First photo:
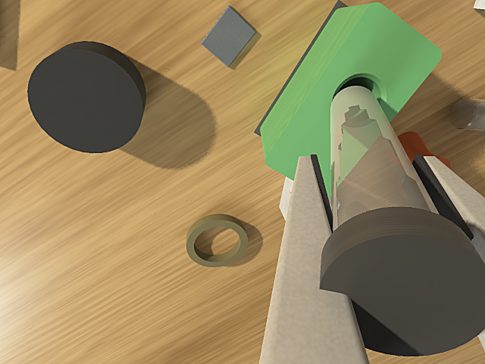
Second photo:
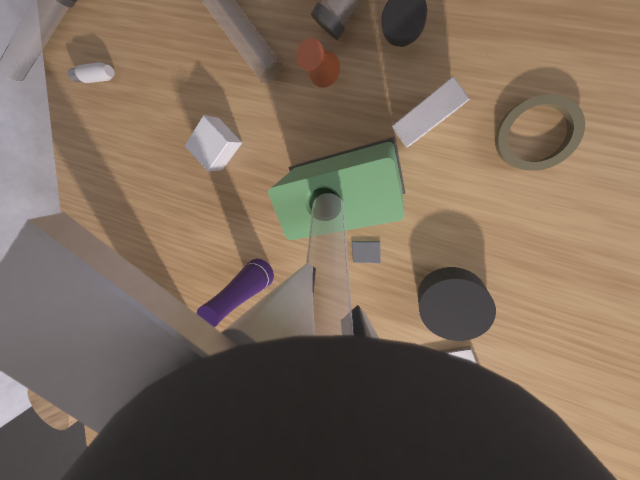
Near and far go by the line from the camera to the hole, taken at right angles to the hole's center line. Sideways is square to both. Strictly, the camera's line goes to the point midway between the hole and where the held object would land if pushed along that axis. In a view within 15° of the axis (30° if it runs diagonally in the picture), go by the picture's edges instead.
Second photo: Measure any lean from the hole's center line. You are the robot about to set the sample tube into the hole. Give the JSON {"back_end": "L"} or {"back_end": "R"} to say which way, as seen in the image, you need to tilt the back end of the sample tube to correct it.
{"back_end": "L"}

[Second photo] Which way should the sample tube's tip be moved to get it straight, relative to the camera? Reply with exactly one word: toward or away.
away

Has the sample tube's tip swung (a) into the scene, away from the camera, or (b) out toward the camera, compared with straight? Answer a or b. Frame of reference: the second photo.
b

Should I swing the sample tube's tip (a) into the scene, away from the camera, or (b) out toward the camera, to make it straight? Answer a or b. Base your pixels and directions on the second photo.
a

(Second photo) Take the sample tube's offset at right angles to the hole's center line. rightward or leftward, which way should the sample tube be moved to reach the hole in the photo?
leftward

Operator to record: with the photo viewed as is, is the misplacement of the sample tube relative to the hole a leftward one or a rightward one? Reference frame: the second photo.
Rightward
